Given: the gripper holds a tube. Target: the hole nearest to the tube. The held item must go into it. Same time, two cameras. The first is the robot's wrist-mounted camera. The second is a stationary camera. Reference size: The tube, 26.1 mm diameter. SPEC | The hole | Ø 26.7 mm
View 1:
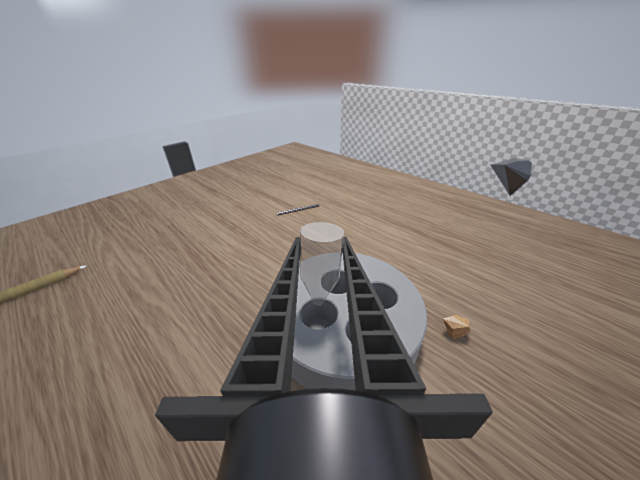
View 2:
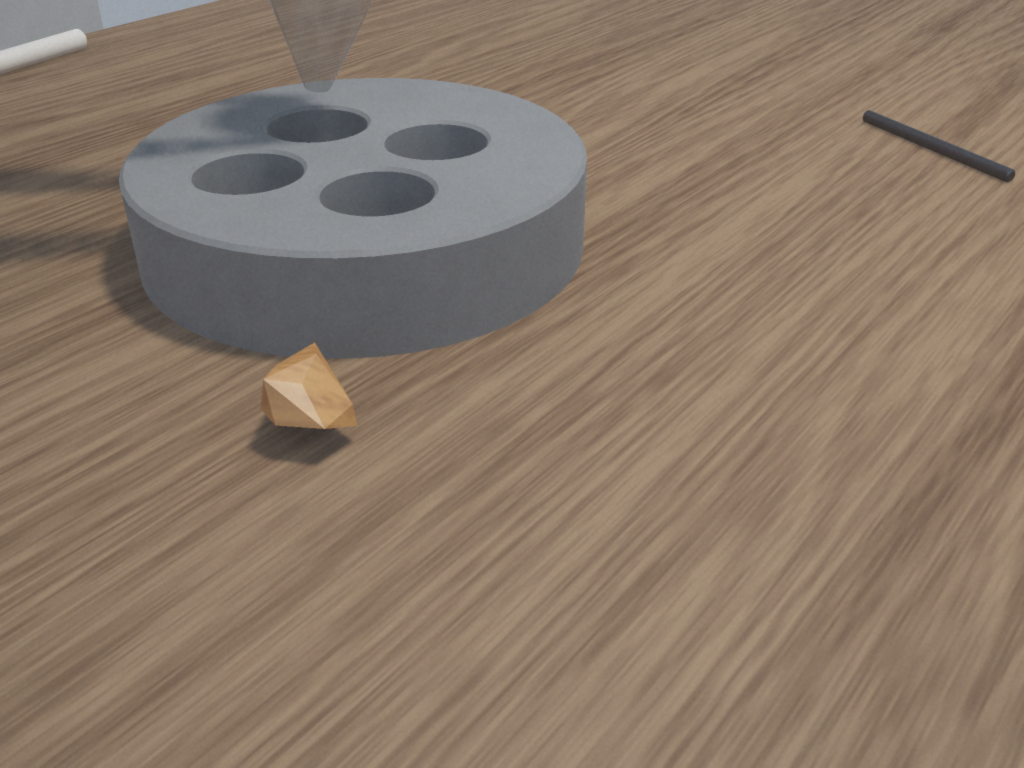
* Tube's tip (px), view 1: (318, 302)
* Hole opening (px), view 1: (318, 312)
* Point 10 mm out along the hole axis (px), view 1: (318, 302)
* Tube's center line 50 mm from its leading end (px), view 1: (321, 238)
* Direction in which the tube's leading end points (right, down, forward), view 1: [-0.05, 0.88, 0.47]
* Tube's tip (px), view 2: (317, 87)
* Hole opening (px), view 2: (317, 123)
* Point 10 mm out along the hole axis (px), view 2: (313, 86)
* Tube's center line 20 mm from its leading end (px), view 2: (319, 10)
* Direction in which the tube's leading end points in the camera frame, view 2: [-0.14, 0.79, 0.60]
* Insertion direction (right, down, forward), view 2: [0.00, 0.83, 0.56]
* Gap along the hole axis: 9.5 mm
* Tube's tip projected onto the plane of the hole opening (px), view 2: (321, 122)
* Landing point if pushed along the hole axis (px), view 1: (318, 311)
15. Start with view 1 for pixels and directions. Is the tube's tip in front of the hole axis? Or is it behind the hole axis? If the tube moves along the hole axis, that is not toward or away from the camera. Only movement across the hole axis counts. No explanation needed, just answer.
Behind
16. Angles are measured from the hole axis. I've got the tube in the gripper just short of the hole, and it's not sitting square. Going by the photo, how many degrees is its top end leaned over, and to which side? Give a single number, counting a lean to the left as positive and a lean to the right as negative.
-4°
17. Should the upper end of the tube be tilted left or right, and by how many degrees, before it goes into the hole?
Left, 4 degrees
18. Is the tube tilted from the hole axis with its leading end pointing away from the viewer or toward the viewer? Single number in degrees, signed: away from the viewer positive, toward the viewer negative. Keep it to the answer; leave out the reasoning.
-8
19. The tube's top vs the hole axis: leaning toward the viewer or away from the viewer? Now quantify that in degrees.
Away, 8°
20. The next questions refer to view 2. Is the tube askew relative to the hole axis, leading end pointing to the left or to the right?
Left
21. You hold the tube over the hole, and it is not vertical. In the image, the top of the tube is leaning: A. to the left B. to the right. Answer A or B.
B
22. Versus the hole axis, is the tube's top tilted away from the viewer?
No
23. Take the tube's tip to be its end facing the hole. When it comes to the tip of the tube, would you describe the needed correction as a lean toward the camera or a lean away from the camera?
Toward
